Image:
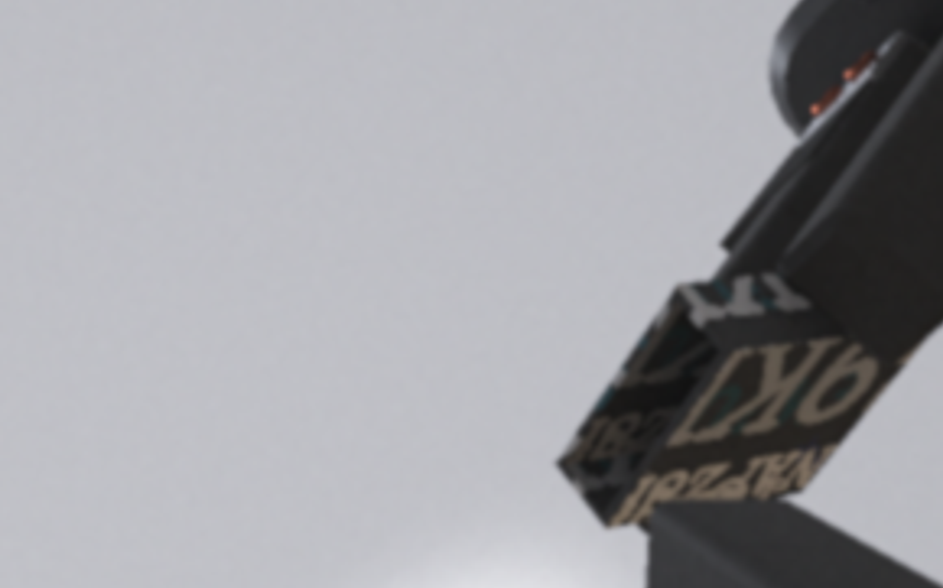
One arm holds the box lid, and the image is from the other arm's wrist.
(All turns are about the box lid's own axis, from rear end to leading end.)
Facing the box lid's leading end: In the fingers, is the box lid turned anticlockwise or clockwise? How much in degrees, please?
12 degrees anticlockwise
